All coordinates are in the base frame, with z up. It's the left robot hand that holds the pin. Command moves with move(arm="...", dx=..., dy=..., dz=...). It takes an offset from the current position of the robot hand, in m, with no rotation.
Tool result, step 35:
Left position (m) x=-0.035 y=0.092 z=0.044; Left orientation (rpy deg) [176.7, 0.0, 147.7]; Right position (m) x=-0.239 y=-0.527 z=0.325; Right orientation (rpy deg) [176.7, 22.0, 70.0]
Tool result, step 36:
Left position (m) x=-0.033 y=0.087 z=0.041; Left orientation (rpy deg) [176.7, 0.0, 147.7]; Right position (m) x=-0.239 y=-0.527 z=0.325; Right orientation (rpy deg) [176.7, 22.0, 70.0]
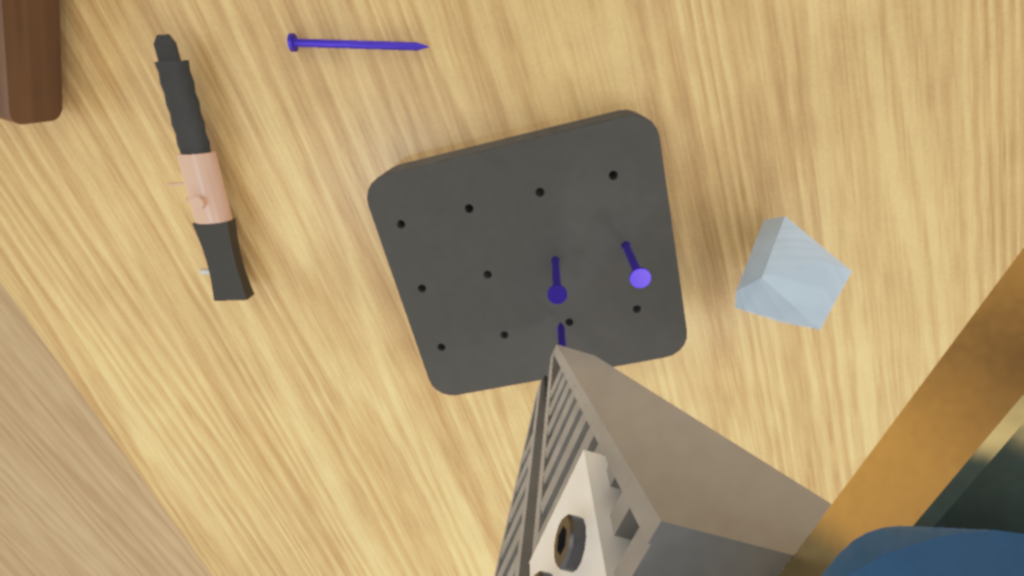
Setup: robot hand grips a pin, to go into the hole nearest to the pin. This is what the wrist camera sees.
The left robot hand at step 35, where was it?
x=-0.035 y=0.092 z=0.044
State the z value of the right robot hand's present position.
0.325
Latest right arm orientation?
[176.7, 22.0, 70.0]
